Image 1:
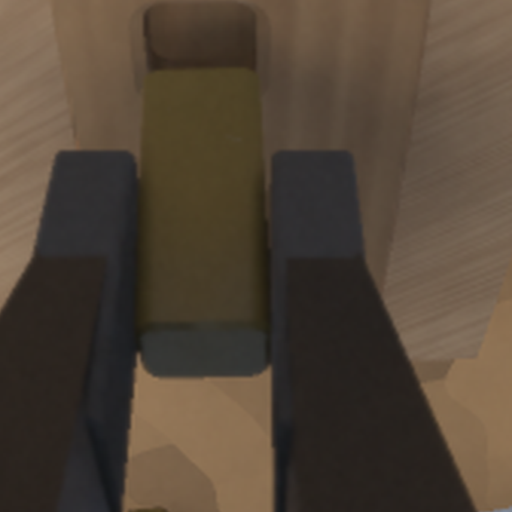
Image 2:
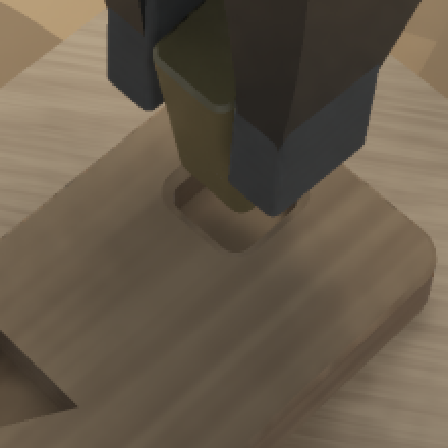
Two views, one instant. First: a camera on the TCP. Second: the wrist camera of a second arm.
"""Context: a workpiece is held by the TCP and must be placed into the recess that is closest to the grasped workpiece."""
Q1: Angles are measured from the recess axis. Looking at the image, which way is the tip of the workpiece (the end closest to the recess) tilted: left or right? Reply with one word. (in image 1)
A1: left
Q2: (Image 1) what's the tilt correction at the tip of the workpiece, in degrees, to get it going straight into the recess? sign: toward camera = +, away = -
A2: -9.1°
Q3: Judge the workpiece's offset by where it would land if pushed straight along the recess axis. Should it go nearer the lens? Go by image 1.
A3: No
